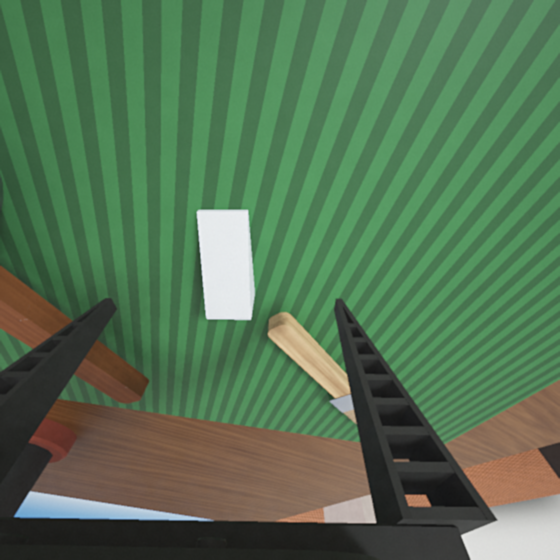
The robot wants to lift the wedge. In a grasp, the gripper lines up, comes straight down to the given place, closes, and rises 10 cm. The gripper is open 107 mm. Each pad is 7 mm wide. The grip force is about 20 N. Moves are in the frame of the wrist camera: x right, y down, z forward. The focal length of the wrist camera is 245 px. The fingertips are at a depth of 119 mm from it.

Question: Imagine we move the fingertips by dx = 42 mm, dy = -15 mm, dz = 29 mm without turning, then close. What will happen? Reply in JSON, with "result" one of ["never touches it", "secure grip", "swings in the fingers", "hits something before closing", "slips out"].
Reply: {"result": "hits something before closing"}

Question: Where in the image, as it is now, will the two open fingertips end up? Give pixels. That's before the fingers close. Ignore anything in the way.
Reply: (215, 274) and (393, 275)

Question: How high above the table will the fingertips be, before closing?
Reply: 4 mm

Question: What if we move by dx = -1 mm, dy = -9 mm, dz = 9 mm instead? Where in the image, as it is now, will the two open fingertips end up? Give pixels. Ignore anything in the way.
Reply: (124, 284) and (329, 284)

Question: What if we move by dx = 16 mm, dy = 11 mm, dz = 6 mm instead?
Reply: (154, 324) and (364, 325)

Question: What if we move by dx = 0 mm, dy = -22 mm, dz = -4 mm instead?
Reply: (108, 258) and (335, 258)

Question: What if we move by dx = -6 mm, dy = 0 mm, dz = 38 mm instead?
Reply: (145, 297) and (312, 298)

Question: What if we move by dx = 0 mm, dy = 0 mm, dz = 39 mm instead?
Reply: (155, 297) and (321, 298)
